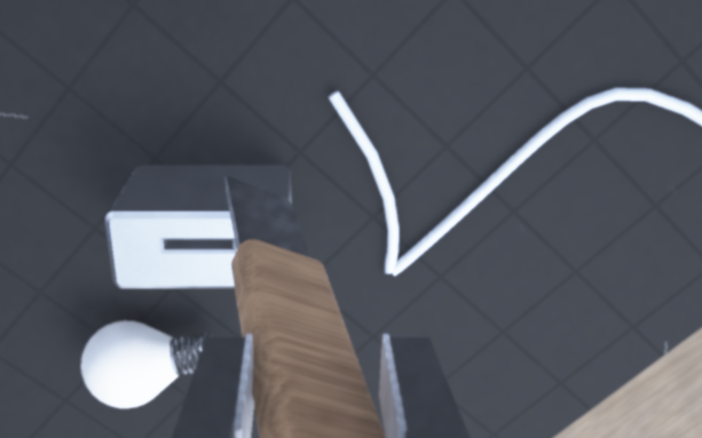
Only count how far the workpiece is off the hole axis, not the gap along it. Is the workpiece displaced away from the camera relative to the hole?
No
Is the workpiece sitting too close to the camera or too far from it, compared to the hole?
Too close
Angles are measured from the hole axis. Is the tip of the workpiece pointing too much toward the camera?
Yes
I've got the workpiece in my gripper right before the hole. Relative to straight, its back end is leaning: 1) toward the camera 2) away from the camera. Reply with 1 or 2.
2
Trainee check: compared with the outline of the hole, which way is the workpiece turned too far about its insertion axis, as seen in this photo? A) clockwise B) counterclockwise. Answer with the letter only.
A
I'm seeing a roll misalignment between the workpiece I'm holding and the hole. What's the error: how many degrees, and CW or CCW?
26° CW
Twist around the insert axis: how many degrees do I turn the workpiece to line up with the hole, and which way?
26°, counterclockwise
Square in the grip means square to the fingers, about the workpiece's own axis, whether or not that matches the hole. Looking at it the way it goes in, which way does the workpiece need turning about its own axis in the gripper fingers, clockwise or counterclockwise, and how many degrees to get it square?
26° counterclockwise
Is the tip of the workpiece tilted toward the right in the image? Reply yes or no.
no
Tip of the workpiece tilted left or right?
Left
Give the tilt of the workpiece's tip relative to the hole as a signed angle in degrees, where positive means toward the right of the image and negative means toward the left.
-11°
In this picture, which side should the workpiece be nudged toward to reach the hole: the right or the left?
It should be nudged toward the left.
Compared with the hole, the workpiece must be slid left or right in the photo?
Left
